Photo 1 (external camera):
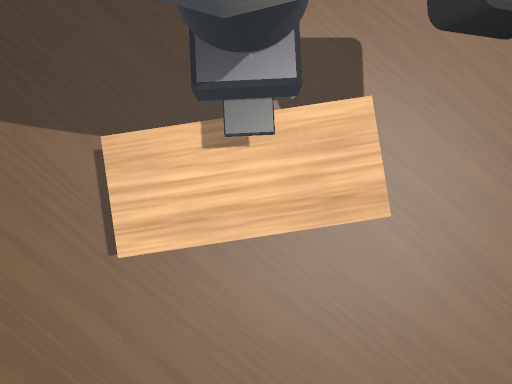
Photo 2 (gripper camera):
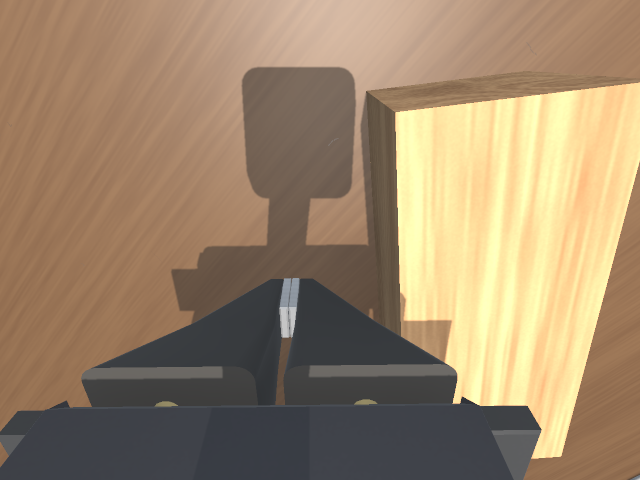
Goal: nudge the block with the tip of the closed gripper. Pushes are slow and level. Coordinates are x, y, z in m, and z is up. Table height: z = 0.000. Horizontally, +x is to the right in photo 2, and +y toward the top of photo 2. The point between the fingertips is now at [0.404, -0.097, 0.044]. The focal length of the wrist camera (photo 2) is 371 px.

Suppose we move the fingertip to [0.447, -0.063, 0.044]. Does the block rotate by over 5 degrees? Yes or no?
Yes

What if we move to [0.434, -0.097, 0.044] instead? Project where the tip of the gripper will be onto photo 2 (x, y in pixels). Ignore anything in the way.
[384, 291]

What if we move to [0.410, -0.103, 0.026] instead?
[313, 279]

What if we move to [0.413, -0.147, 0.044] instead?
[320, 400]

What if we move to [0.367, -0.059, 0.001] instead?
[202, 147]

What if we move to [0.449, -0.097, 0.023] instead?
[416, 259]

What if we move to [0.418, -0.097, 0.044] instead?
[334, 291]

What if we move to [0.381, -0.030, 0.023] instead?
[214, 65]
